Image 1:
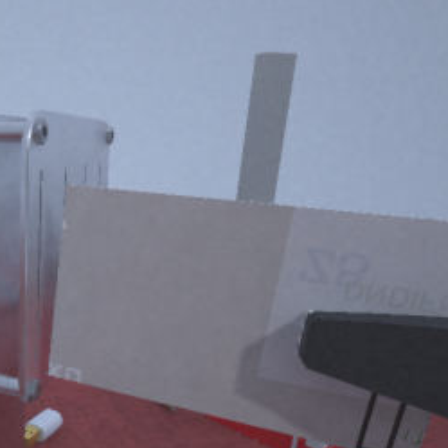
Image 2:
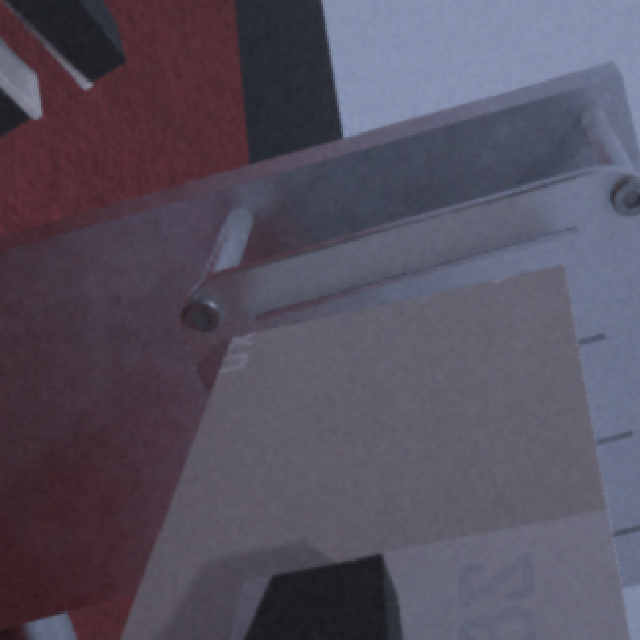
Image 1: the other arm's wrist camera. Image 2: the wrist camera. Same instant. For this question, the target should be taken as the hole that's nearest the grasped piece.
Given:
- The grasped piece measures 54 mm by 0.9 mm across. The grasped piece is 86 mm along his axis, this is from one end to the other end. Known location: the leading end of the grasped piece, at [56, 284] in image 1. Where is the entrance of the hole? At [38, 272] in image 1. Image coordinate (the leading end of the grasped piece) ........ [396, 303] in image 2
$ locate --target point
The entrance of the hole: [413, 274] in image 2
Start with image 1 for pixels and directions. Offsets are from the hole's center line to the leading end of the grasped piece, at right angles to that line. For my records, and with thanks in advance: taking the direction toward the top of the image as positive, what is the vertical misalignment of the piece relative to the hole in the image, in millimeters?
-3 mm
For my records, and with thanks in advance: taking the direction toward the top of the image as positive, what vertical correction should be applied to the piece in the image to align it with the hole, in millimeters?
+3 mm
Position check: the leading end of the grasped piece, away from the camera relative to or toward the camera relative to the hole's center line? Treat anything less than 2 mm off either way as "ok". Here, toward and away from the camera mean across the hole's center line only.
away
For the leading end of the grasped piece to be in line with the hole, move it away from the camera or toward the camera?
toward
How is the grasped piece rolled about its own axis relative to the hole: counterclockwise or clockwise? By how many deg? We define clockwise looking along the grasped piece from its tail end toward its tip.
1° clockwise
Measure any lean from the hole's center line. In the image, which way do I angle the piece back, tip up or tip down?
Tip down
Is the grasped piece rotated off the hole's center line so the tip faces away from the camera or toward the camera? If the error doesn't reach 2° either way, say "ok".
toward
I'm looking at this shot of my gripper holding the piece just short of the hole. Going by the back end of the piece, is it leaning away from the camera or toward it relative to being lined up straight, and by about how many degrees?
Away from the camera, 2°
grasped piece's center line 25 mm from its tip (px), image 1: [151, 301]
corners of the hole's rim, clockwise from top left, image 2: [258, 314], [569, 228], [571, 234], [260, 320]
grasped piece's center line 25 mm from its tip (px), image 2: [384, 404]
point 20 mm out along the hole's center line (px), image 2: [413, 342]
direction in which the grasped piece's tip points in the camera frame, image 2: [0.00, -0.40, 0.92]
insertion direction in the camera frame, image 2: [-0.05, -0.36, 0.93]
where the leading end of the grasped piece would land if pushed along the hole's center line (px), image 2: [396, 288]
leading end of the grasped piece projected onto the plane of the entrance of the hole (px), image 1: [40, 282]
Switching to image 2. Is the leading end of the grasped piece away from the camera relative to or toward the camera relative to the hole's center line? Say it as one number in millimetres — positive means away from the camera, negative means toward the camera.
3
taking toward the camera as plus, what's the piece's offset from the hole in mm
-3 mm
